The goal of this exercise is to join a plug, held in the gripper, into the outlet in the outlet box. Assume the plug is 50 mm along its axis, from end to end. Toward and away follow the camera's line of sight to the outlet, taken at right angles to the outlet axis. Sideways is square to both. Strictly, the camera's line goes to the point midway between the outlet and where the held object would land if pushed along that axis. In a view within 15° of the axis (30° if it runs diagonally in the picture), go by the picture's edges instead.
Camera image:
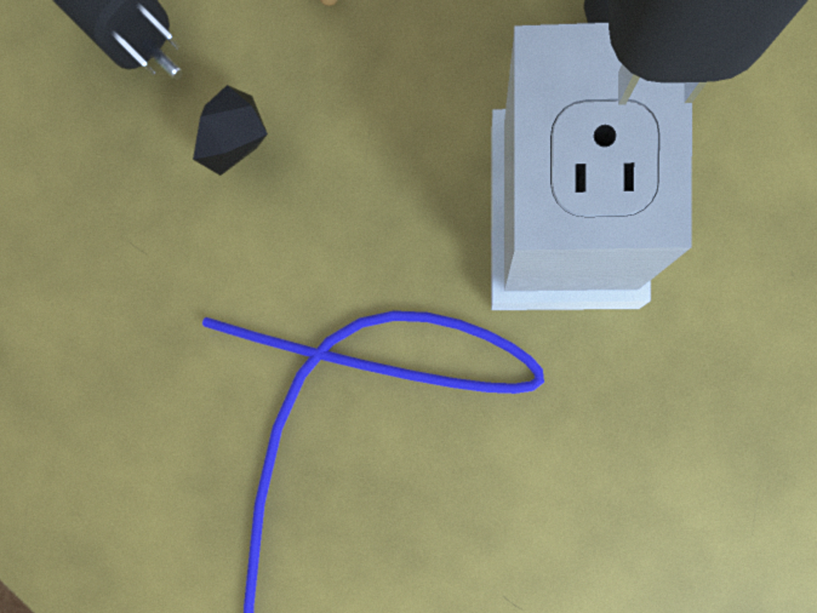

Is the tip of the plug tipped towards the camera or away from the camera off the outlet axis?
Away

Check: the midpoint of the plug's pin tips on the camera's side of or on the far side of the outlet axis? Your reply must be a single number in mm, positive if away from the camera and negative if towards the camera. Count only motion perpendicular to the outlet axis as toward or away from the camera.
0
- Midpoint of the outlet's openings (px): (604, 158)
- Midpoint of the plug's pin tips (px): (655, 61)
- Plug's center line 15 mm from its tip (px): (682, 10)
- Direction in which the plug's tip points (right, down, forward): [0.05, -0.07, 1.00]

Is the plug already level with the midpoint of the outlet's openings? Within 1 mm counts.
No
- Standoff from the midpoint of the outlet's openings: 42 mm
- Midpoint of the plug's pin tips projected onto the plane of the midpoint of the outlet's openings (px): (605, 158)
